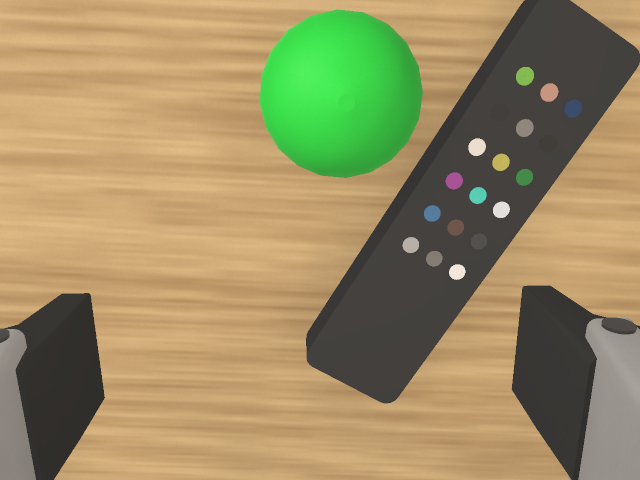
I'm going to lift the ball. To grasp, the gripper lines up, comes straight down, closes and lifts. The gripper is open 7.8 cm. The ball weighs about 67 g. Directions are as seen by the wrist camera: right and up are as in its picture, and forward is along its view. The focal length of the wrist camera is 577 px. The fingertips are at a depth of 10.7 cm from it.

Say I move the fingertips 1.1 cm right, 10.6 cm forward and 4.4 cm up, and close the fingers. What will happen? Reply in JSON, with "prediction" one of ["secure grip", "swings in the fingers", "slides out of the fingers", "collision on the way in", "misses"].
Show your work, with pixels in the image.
Open fingertips: (239, 174) and (450, 172)
Their height above the table: 4.0 cm
Way in: clear.
The fingers overlap it by 1.5 cm from their tips.
They meet a corner or a slope.
That's too steep for friction to hold.
Answer: {"prediction": "slides out of the fingers"}

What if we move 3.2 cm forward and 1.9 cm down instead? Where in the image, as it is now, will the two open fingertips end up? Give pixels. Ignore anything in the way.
(148, 402) and (472, 395)
